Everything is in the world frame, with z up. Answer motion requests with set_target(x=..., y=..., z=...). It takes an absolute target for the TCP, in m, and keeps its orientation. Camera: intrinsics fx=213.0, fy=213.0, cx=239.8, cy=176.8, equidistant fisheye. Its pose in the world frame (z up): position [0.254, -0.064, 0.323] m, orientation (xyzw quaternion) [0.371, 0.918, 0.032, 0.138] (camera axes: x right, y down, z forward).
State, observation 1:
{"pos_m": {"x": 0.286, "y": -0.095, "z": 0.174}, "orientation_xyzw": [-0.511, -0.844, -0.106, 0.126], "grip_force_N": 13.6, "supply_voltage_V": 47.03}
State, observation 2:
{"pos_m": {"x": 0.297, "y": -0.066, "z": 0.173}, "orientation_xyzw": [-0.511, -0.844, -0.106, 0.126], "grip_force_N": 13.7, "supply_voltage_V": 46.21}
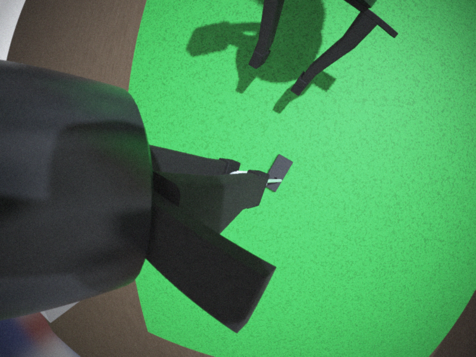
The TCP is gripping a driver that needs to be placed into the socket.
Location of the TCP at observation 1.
{"x": 0.286, "y": -0.095, "z": 0.174}

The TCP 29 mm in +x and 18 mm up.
set_target(x=0.326, y=-0.066, z=0.191)

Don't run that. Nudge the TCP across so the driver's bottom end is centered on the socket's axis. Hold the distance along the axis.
set_target(x=0.302, y=-0.070, z=0.173)
